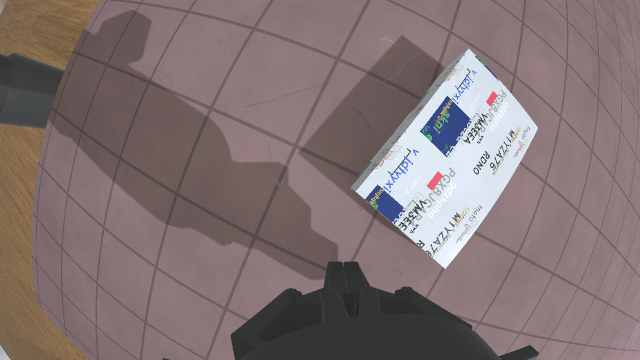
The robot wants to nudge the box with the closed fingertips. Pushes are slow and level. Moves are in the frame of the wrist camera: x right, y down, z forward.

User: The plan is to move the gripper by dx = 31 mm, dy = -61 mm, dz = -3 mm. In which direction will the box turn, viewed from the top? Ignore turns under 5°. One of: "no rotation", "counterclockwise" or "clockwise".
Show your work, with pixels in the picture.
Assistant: The push goes from (342, 280) to (404, 165).
In the picture, it goes mostly up.
The center of mass is at (451, 155).
The push's line passes left of the center of mass.
Pushing up, left of the center of mass, turns it clockwise.
Answer: clockwise

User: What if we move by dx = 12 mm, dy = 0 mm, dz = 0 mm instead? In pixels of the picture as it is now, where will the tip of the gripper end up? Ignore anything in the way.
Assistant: (365, 279)

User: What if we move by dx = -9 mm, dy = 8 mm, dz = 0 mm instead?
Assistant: (325, 293)
